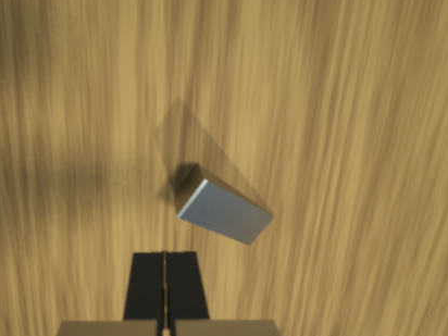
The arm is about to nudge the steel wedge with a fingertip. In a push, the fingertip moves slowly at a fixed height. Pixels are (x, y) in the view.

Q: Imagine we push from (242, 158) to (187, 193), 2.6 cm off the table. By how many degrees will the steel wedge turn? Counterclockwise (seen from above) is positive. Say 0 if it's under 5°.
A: 35
